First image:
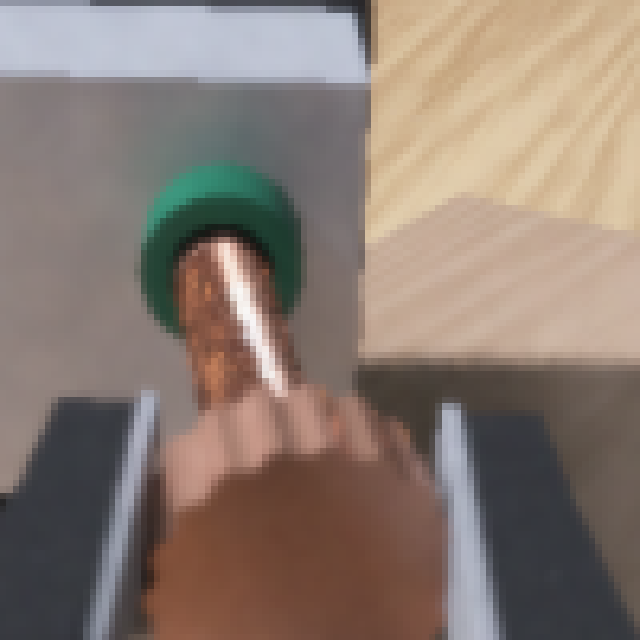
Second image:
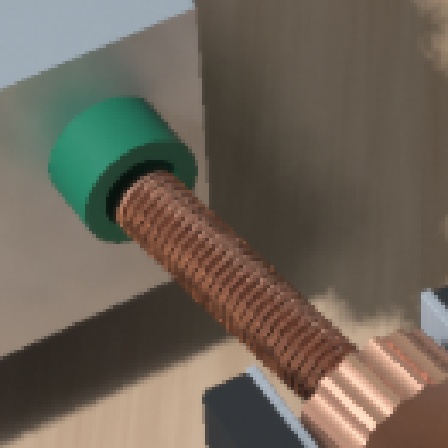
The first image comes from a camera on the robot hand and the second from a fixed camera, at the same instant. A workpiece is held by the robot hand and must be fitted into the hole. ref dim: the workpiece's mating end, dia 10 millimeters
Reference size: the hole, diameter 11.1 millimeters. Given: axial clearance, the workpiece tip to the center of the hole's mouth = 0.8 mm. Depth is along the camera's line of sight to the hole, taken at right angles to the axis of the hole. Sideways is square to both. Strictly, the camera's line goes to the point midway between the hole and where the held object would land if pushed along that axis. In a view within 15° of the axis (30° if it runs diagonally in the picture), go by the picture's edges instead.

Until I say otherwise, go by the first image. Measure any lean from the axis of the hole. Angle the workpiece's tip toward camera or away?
away

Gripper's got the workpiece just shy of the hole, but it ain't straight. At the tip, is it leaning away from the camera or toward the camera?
Toward

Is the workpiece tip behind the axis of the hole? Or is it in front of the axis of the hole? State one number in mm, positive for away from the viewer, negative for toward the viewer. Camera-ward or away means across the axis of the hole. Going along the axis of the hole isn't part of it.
0.7
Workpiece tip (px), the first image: (221, 282)
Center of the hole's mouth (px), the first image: (221, 273)
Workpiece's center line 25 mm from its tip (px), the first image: (253, 400)
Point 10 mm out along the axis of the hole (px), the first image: (220, 311)
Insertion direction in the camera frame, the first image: [-0.04, -0.26, 0.97]
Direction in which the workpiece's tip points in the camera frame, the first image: [-0.17, -0.31, 0.94]
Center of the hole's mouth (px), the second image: (141, 192)
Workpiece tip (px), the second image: (145, 199)
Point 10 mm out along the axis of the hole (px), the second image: (179, 237)
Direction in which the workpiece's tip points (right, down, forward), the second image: [-0.61, -0.56, 0.56]
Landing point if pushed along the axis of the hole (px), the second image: (142, 196)
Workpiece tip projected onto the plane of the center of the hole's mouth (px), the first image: (221, 279)

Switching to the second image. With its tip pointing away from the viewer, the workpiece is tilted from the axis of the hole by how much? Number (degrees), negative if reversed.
-6

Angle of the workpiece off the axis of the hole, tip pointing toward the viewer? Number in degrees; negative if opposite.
6
